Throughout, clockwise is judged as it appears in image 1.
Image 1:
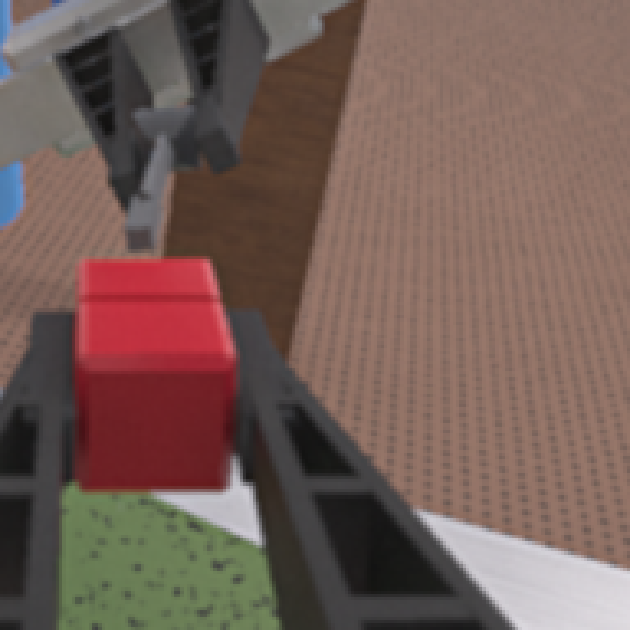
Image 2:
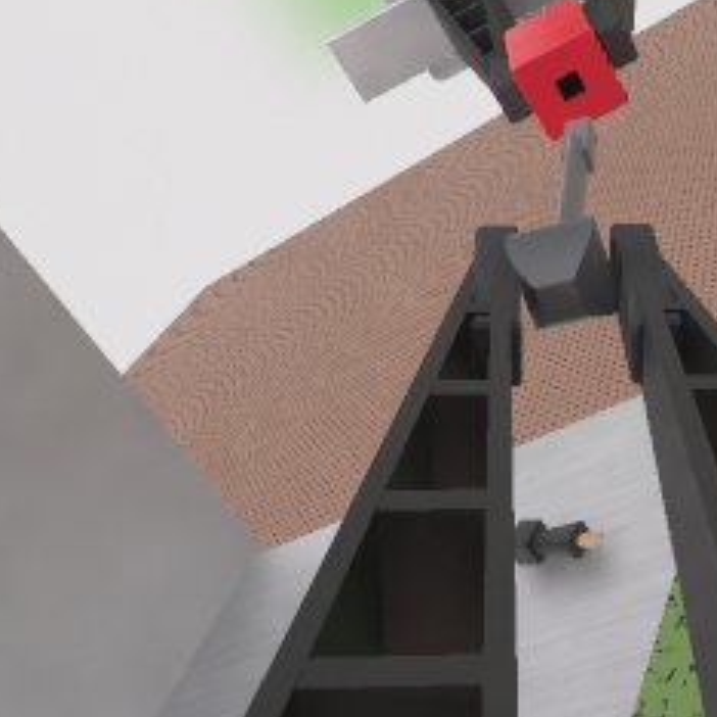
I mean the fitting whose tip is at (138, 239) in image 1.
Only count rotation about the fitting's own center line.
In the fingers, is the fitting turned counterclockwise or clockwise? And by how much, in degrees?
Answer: Clockwise, 18 degrees
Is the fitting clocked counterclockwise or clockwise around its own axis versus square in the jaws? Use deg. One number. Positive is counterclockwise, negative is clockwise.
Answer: -18
